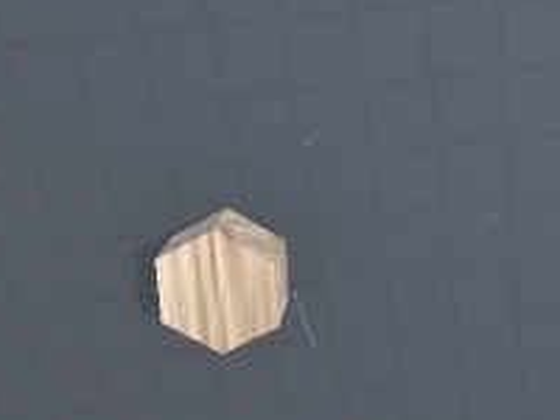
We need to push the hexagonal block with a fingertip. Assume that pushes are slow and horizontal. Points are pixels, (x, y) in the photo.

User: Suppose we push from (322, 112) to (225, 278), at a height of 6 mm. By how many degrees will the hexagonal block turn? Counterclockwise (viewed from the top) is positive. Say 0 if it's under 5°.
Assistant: 0
